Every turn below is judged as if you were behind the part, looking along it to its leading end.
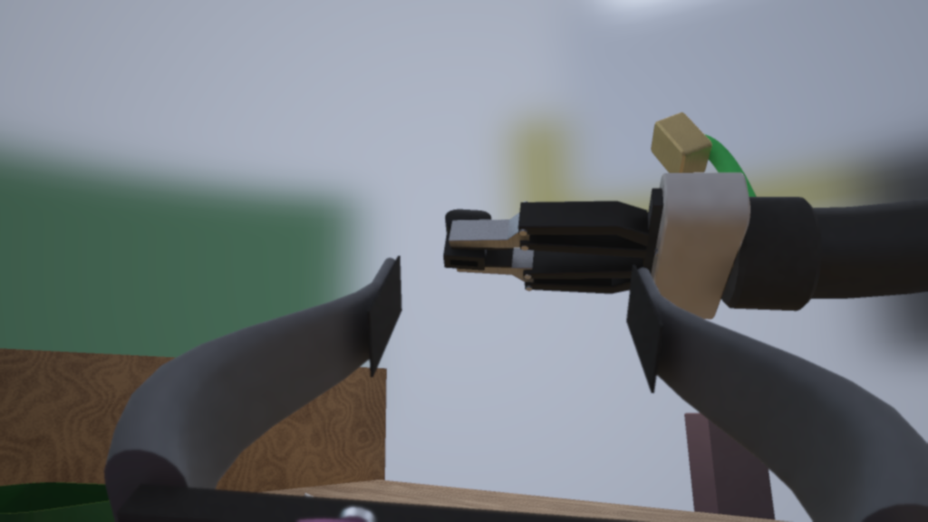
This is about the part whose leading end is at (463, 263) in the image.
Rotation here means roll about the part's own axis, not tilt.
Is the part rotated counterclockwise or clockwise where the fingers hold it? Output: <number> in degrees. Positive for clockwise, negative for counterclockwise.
-6

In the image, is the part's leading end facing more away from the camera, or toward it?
Toward
